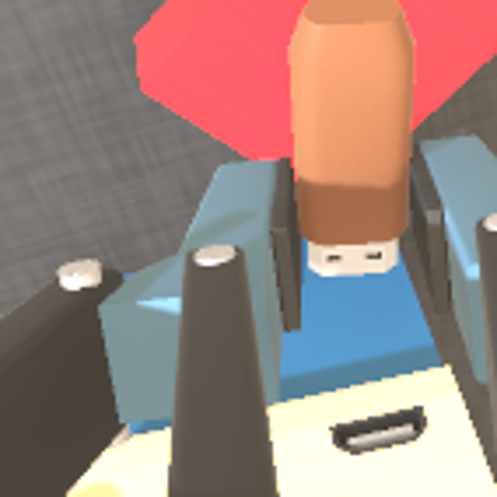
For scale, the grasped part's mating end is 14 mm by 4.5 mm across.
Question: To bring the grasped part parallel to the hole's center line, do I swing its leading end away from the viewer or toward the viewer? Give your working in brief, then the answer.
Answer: If it were straight, the grasped part would be seen about 45° from end-on
It's seen about 42° from end-on
Its rear end leans 45 - 42 = 3° toward the viewer, so its leading end points away from the viewer
Answer: toward
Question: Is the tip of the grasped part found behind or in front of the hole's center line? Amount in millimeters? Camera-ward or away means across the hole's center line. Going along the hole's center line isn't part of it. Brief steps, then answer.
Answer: Leading end at (352, 264), hole at (380, 431)
Gap along the axis ≈ 28.9 mm
Pushed straight in, it lands at (367, 381)
Its miss has a component of 51.2 px away from the viewer
Scale that way ≈ 4.72 px/mm
Offset = 51.2 / 4.72 = 10.8 mm
Answer: 10.8 mm behind
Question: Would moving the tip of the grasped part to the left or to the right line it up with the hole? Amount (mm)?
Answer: 1.2 mm right
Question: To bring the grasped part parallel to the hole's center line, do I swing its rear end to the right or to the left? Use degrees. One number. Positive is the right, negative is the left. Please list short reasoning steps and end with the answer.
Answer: Leading end at (352, 264)
30 mm back along its center line: (352, 121)
If it were straight, that would be at (334, 114)
The difference has a component of 17.2 px to the right
At about 7.09 px/mm, that's 17.2 / 7.09 = 2.4 mm
Its rear end leans asin(2.4 / 30) = 5° that way, so its leading end points to the left
Answer: -5
